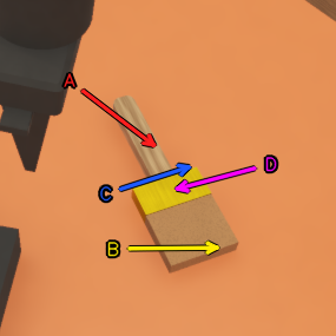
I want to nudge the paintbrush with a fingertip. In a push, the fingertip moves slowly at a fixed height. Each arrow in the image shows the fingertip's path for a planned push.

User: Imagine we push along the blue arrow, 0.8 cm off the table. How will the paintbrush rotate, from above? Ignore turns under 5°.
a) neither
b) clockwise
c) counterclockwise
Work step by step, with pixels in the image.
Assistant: The push goes from (120, 189) to (188, 167).
In the image, it goes mostly right.
The center of mass is at (168, 190).
The push's line passes above the center of mass.
Pushing right, above the center of mass, turns it clockwise.
Answer: b
